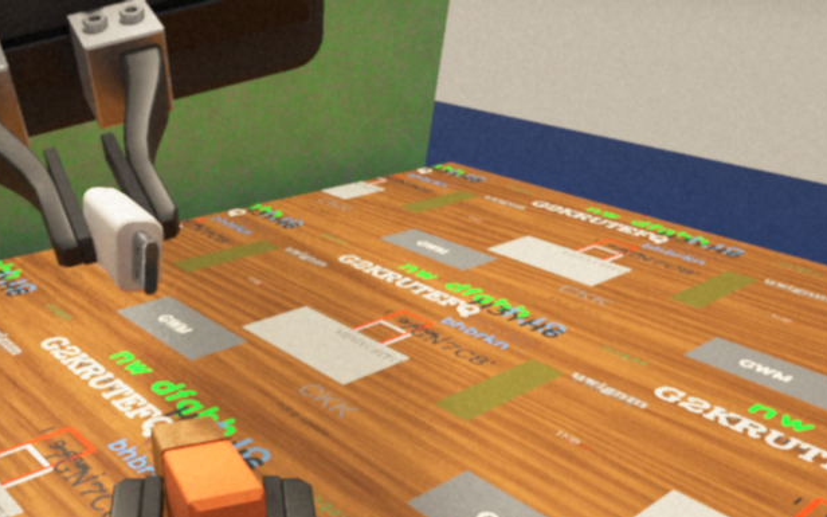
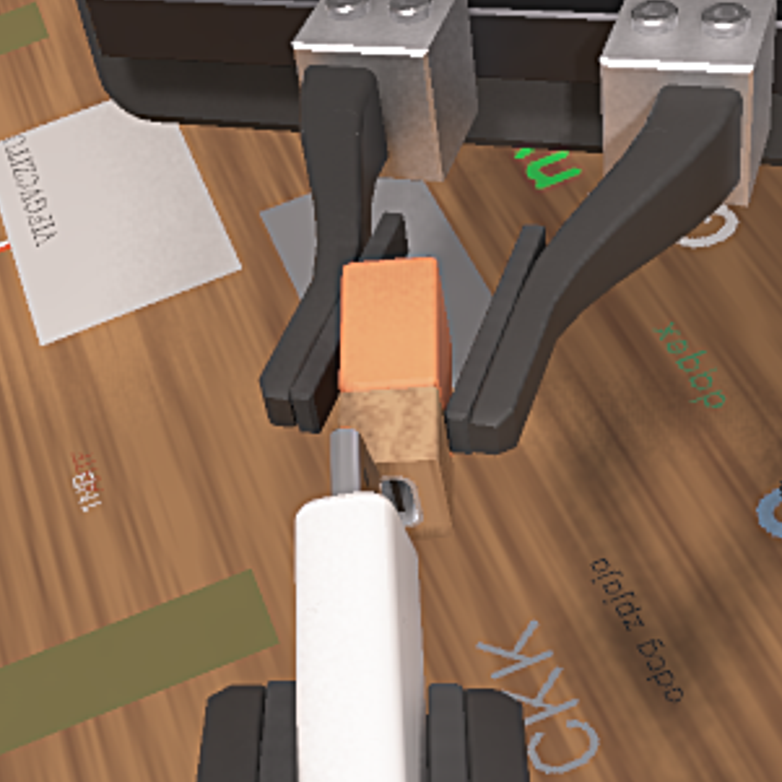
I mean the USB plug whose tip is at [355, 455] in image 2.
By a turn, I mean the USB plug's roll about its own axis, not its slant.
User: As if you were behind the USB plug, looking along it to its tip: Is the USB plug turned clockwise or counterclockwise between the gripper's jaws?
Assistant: Counterclockwise
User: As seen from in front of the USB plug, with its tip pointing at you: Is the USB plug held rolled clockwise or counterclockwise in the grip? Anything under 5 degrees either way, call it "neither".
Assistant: Clockwise
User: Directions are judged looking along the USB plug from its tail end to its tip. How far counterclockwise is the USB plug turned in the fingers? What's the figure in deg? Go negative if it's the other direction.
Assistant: 16
